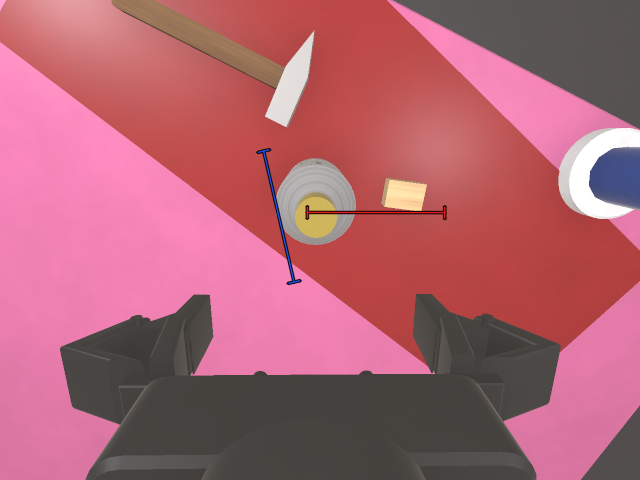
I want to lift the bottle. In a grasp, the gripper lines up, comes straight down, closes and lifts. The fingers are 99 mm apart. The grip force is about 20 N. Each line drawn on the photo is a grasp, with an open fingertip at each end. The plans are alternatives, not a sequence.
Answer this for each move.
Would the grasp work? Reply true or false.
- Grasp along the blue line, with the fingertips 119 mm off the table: false
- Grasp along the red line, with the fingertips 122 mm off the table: false
